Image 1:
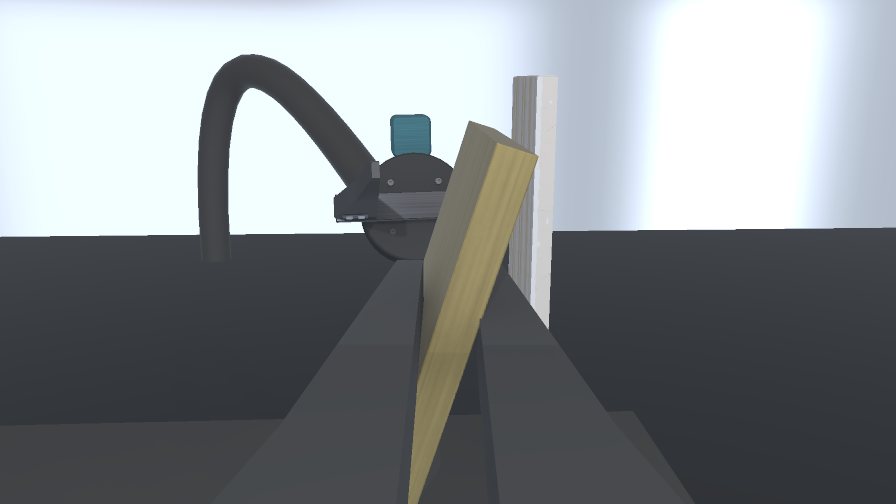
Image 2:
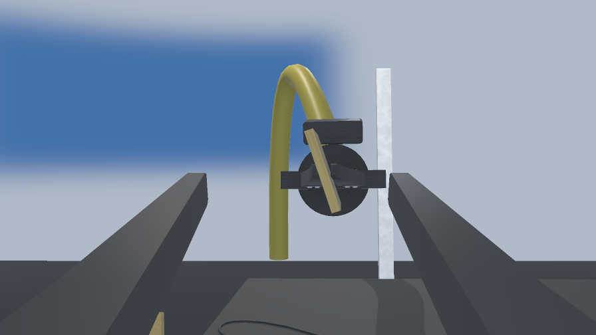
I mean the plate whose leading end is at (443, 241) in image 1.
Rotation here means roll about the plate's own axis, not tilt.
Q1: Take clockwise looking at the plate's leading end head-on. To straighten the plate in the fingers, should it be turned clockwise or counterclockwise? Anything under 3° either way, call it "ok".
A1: Clockwise
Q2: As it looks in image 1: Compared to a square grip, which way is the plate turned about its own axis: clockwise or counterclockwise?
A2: Clockwise
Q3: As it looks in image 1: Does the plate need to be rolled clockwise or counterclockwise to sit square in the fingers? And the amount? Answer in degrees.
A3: Counterclockwise, 18°
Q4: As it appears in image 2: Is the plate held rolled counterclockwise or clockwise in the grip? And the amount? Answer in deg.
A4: Counterclockwise, 18°
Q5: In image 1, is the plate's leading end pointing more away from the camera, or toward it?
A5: Away
